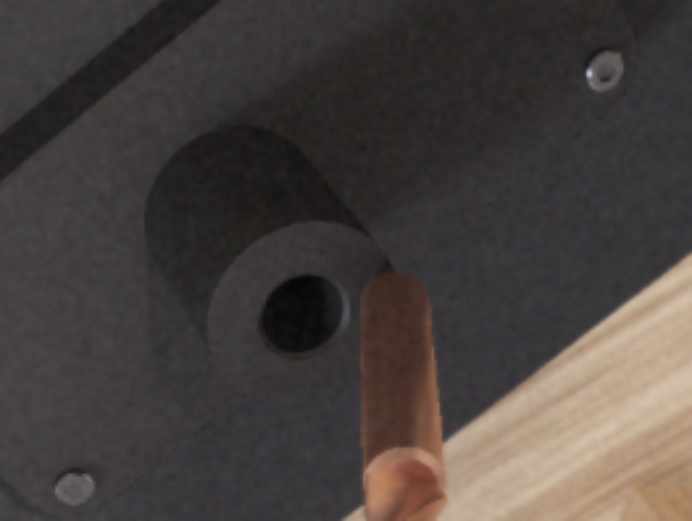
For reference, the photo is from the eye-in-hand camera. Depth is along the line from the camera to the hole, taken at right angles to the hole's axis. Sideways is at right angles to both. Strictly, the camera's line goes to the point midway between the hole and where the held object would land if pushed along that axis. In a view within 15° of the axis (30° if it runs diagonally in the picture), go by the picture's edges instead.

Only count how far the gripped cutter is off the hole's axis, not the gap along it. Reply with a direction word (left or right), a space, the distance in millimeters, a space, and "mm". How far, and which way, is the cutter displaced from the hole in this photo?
right 8.1 mm
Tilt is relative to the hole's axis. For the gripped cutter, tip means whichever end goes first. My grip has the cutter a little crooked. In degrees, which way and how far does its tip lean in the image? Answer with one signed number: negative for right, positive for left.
-14°
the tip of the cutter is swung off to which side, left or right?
right
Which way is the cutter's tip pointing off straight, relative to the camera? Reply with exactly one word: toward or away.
away
